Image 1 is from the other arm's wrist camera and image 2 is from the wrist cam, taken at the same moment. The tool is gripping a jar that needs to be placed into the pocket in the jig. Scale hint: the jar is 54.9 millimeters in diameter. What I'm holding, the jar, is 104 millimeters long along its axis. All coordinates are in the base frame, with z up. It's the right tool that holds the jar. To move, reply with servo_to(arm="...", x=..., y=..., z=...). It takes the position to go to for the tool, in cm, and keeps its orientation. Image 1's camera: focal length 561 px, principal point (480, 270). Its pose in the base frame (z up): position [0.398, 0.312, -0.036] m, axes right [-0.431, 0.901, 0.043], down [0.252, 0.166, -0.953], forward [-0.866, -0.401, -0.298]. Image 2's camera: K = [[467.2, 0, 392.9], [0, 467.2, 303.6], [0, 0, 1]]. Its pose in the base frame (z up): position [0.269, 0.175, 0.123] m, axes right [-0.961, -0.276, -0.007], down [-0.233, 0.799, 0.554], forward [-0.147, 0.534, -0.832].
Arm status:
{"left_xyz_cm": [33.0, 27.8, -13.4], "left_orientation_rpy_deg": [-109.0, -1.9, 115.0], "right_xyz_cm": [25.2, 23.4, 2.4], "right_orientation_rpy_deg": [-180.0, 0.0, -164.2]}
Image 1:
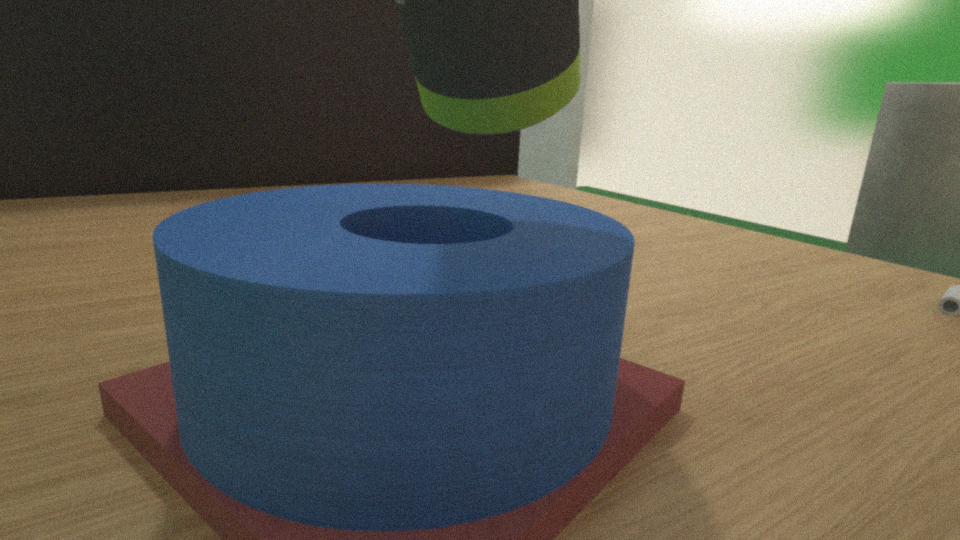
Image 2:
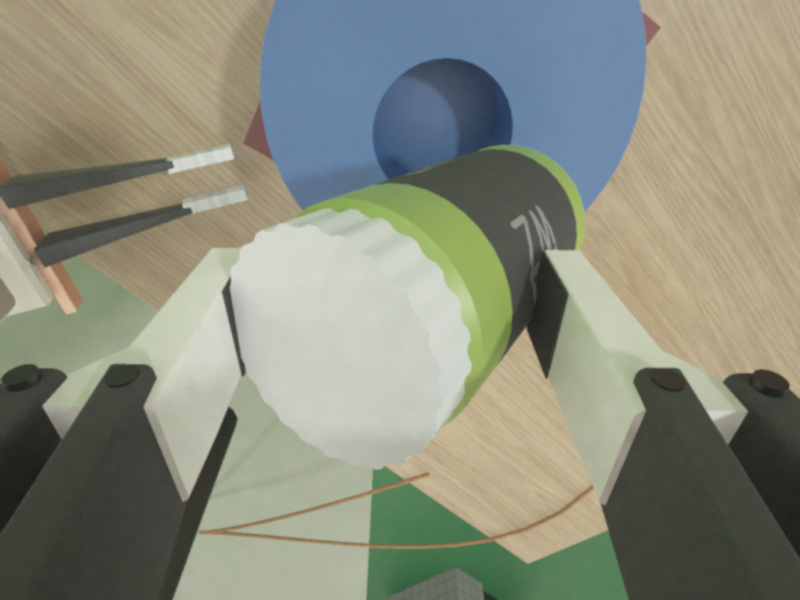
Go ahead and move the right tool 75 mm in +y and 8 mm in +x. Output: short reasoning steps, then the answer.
Now at [25.2, 23.4, 2.4]
Move by [0.8, 7.5, 0.0]
x: 25.2 + 0.8 = 26.0
y: 23.4 + 7.5 = 30.9
z: 2.4 + 0.0 = 2.4
Answer: servo_to(arm="right", x=26.0, y=30.9, z=2.4)
